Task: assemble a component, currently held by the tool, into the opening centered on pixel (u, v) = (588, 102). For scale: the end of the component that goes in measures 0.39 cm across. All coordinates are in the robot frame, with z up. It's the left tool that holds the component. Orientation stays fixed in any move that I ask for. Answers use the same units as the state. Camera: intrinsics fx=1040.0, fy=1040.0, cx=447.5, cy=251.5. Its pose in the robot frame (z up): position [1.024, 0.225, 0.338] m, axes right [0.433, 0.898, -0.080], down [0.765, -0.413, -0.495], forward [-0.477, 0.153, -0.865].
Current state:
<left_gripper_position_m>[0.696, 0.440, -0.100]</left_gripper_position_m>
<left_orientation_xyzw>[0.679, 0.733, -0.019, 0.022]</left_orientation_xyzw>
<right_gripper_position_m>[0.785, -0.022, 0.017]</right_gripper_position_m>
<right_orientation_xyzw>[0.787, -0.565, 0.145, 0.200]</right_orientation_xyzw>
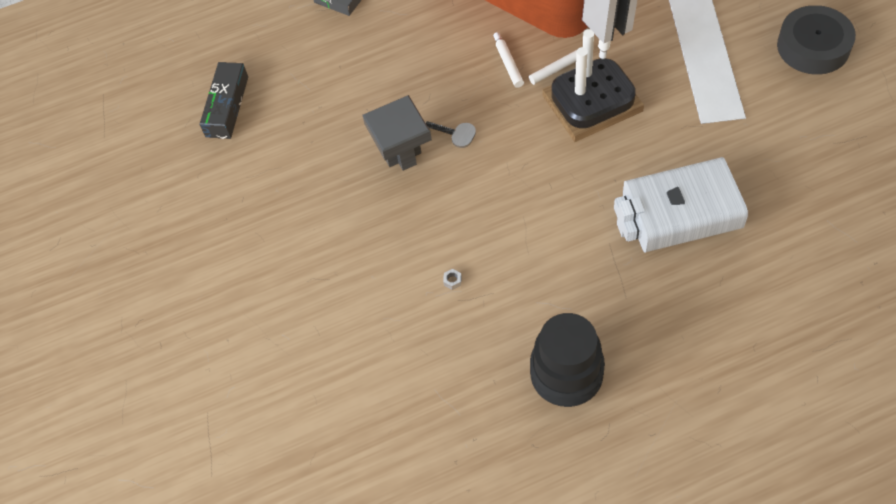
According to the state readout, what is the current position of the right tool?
[0.785, -0.022, 0.017]

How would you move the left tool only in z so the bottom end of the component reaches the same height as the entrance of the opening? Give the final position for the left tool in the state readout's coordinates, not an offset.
[0.696, 0.440, -0.141]

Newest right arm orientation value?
[0.787, -0.565, 0.145, 0.200]
